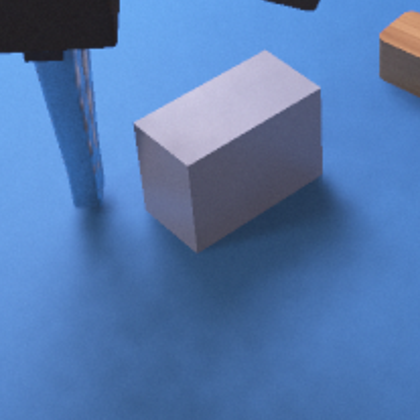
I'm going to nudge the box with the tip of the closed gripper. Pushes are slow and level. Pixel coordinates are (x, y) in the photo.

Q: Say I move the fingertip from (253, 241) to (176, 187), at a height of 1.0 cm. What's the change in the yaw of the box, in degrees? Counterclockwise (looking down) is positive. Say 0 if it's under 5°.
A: -53
